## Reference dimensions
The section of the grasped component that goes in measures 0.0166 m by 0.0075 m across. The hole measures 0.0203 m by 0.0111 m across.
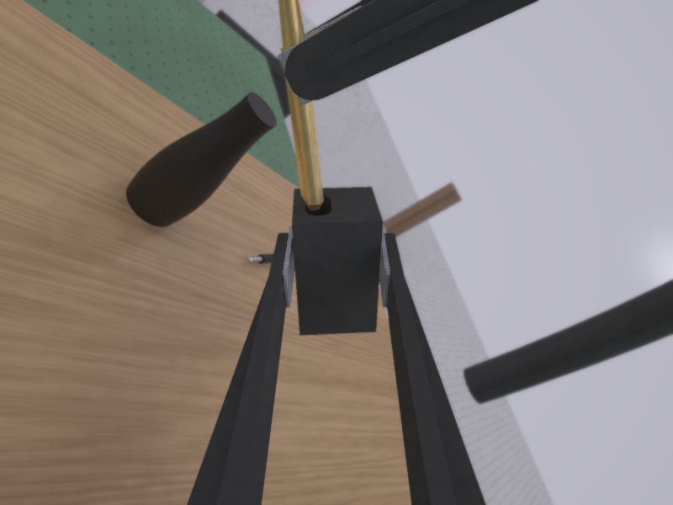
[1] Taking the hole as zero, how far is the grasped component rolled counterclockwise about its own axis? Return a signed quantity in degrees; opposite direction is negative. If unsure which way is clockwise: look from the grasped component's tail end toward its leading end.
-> +13

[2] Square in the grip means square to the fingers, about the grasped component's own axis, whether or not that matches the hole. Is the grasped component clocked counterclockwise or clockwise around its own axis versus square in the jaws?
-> counterclockwise

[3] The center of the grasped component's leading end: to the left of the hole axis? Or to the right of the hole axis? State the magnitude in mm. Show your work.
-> Leading end at [313, 205], hole at [318, 204]
Gap along the axis ≈ 0.4 mm
Pushed straight in, it lands at [313, 206]
Its miss has a component of 5.4 px left
Scale that way ≈ 2.35 px/mm
Offset = 5.4 / 2.35 = 2.3 mm
=> left, 2.3 mm
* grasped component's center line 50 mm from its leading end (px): [298, 80]
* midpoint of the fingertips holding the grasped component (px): [290, 76]
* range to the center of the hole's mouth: 18.1 cm
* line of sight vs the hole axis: 64 degrees
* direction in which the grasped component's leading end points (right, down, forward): [0.08, 0.85, 0.52]
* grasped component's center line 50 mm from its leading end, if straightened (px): [308, 80]
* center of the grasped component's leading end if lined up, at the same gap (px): [318, 204]
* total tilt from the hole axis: 4 degrees
